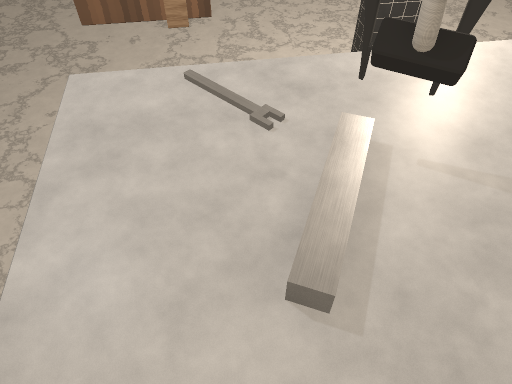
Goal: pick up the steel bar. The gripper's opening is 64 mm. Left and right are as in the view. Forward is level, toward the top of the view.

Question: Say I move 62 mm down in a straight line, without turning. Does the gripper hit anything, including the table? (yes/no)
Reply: yes
